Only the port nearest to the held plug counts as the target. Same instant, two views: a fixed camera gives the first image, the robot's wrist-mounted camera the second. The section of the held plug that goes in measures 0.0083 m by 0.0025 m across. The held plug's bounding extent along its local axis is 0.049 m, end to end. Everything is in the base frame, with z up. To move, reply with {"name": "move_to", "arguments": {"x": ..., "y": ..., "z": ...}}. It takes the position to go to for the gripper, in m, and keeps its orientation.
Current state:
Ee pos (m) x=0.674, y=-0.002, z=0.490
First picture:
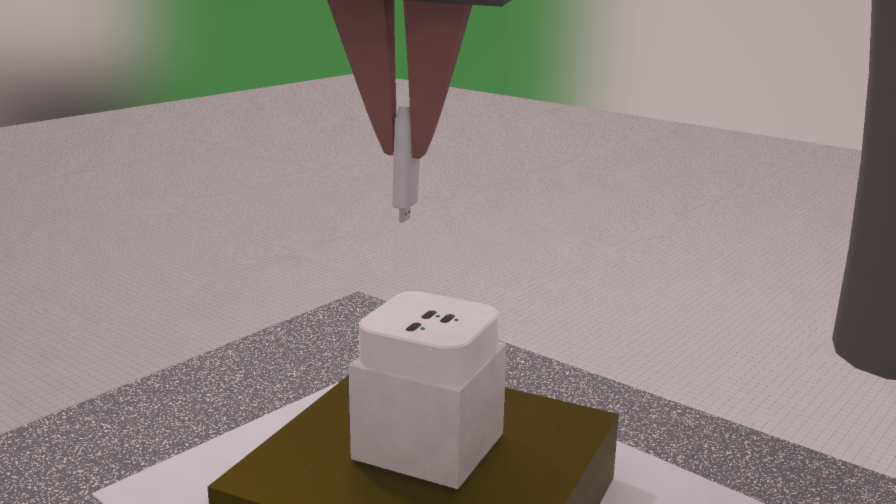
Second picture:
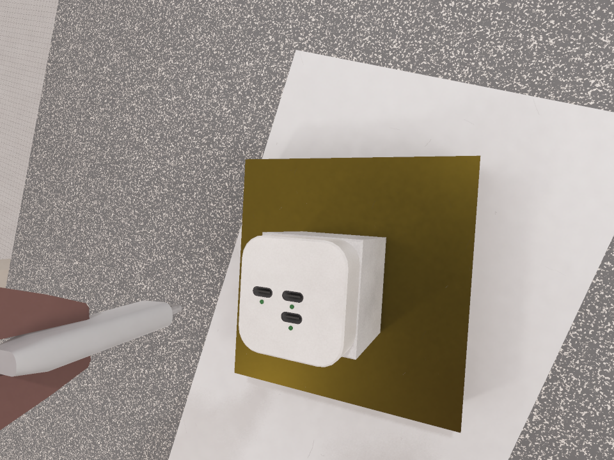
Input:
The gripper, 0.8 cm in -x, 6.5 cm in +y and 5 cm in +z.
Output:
{"name": "move_to", "arguments": {"x": 0.666, "y": 0.063, "z": 0.540}}
